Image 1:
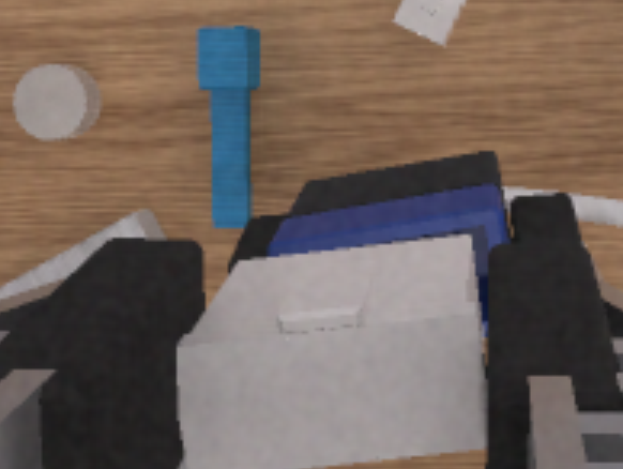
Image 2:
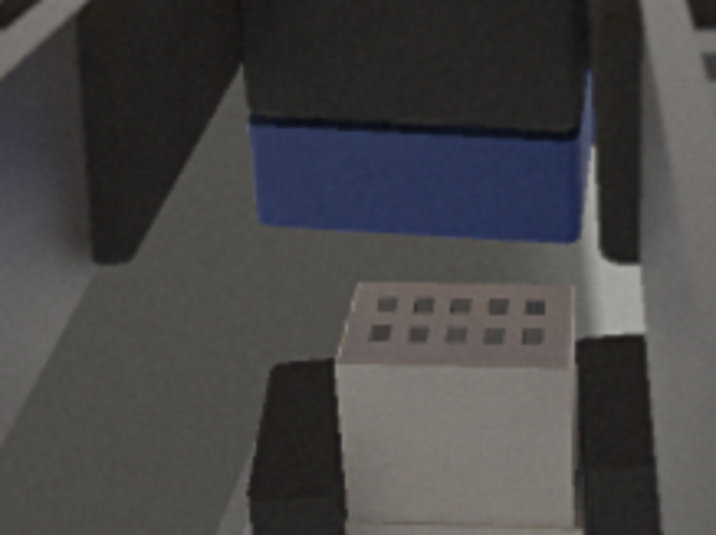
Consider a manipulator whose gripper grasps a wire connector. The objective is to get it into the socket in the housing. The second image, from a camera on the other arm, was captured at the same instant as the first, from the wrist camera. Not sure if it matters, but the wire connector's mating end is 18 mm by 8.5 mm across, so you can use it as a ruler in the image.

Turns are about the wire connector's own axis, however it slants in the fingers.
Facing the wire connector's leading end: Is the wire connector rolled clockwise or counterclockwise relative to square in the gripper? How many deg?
7.5 degrees clockwise

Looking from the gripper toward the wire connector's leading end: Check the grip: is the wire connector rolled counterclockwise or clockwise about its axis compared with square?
counterclockwise

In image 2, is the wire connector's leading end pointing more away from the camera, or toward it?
toward
